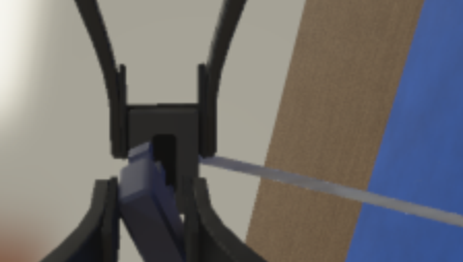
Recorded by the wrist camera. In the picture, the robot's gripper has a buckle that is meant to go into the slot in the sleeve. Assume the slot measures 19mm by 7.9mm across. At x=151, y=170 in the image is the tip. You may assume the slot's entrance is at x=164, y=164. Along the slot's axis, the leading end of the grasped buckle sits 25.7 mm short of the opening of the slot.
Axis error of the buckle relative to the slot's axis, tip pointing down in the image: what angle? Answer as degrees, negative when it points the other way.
-12
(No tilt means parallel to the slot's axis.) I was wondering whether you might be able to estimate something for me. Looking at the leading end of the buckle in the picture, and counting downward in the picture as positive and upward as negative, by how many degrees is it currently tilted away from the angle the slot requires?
-12°
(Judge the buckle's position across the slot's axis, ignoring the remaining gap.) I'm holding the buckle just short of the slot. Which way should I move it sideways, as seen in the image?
Right.
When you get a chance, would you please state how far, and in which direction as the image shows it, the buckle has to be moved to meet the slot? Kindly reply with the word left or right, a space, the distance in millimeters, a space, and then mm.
right 4.0 mm
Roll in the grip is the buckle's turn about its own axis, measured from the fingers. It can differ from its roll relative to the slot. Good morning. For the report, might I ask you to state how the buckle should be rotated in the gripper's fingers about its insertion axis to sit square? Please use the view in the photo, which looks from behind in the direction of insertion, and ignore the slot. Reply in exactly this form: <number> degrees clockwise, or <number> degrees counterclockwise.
24 degrees clockwise
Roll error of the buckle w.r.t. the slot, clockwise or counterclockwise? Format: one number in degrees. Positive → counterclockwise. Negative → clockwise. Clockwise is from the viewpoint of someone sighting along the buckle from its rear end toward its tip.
+24
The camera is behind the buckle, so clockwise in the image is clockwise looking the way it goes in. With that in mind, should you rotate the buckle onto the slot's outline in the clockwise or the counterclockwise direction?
Rotate it in the clockwise direction.
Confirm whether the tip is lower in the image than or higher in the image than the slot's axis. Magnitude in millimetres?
Higher, 2.1 mm
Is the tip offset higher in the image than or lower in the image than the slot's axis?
Higher
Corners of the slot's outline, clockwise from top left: x=151, y=134, x=176, y=134, x=177, y=194, x=152, y=194
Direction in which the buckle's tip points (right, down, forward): [-0.07, -0.37, 0.93]
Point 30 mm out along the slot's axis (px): x=166, y=180
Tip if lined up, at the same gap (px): x=166, y=177
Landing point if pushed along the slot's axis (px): x=151, y=158
